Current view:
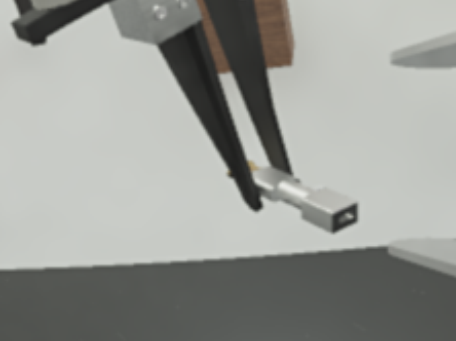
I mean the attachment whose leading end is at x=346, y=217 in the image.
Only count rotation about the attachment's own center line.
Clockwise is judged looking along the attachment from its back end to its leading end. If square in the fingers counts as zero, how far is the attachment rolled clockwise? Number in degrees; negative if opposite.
-18.4
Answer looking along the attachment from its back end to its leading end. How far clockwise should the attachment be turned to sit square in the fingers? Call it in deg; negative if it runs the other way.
18.4
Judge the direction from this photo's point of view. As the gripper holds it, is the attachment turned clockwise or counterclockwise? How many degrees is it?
clockwise, 18.4 degrees
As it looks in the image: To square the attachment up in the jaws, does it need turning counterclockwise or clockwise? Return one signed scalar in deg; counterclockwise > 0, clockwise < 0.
18.4
